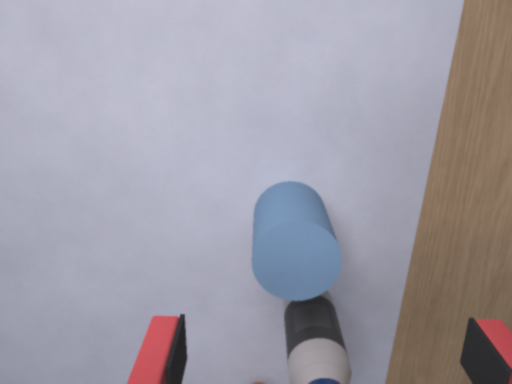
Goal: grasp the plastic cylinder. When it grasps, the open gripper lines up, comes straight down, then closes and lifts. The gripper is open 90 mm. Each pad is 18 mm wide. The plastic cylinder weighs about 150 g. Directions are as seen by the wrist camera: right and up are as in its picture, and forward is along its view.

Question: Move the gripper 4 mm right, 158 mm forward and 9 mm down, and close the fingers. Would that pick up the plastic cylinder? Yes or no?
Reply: No
